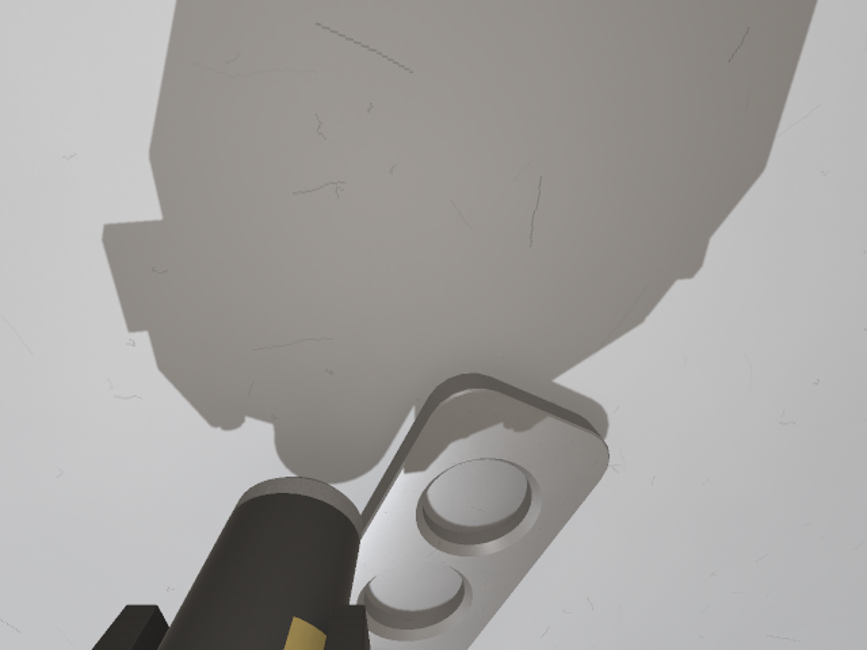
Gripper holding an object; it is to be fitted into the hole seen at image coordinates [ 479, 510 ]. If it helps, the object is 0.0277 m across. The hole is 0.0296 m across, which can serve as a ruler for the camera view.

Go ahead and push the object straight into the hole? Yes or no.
No. Tilt the object's back end 6 deg to the right and 5 deg nearer to the camera, pivoting on its leading end. Move the object 42.6 mm to the right and 9.7 mm further from the camera. Then guide it straight in.

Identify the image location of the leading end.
(302, 514)

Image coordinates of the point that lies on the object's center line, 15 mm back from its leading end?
(278, 584)

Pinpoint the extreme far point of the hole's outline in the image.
(476, 551)

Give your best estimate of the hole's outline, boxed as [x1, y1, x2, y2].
[423, 464, 534, 551]

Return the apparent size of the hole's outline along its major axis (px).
113

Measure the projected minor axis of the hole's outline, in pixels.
84

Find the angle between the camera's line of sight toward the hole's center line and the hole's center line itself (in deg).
48

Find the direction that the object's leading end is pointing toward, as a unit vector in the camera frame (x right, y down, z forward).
[0.00, -0.43, 0.90]

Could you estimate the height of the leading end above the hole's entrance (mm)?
6.2

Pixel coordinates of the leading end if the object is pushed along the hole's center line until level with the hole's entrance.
(308, 493)
